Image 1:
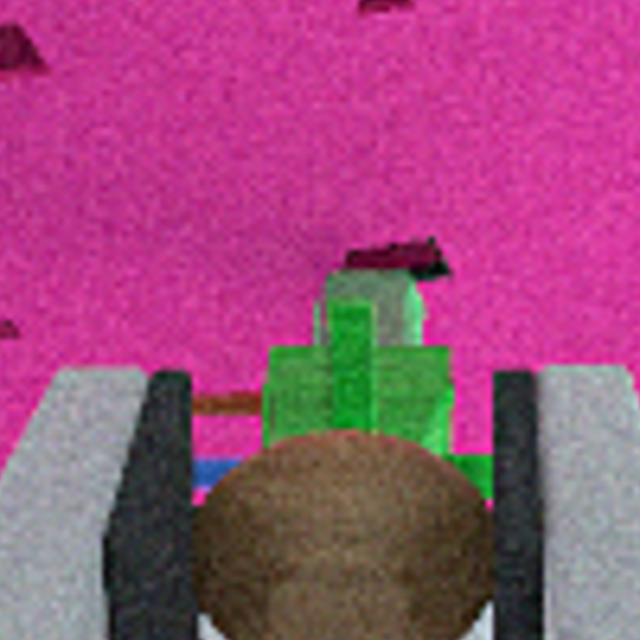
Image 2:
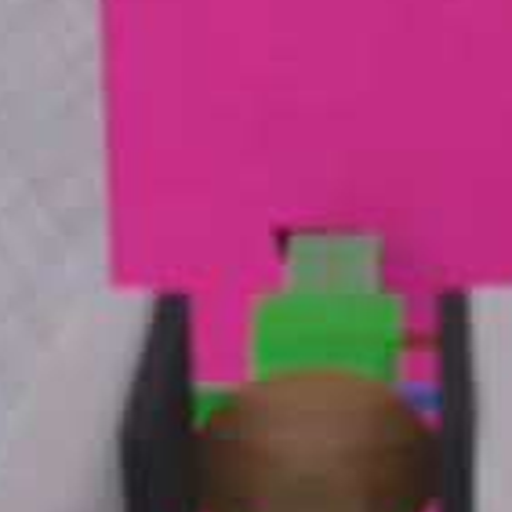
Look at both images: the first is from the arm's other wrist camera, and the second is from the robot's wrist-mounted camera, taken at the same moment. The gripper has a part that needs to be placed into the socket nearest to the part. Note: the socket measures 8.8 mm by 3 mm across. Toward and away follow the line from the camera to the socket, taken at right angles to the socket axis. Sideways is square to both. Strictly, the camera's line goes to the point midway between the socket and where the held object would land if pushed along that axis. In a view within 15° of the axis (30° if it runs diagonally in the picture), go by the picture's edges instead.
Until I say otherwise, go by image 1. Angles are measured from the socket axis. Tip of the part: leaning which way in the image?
Right

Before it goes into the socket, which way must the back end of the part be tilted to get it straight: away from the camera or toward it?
The back end must be tilted 17° away from the camera.

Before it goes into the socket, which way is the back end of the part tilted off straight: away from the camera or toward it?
The back end is tilted 17° toward the camera.

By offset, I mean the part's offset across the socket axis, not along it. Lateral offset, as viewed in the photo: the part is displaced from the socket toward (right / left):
Left

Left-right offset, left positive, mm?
2.2 mm

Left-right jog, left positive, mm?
-2.2 mm
